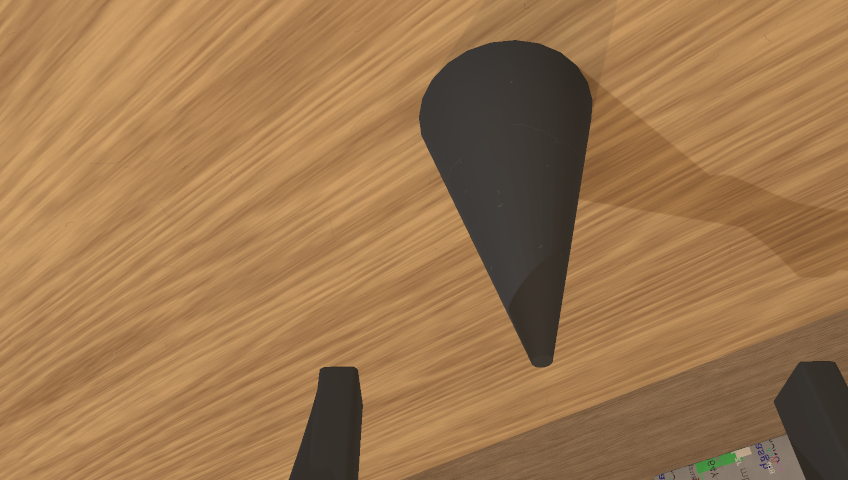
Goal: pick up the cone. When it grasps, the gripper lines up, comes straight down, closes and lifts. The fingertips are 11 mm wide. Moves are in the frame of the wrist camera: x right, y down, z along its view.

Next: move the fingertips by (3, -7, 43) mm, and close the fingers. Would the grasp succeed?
Yes

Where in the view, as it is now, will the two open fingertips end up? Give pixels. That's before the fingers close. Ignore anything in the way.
(388, 324) and (707, 320)

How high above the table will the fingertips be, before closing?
91 mm

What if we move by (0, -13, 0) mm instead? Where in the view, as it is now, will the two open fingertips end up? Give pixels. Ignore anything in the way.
(360, 320) and (784, 315)

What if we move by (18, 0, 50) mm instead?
(447, 346) and (754, 342)

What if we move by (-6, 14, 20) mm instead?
(339, 429) and (707, 425)

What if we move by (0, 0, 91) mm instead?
(386, 326) and (637, 323)

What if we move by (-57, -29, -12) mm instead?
(27, 233) and (490, 227)

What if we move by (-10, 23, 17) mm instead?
(321, 475) and (696, 471)

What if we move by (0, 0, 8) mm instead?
(364, 378) and (764, 373)
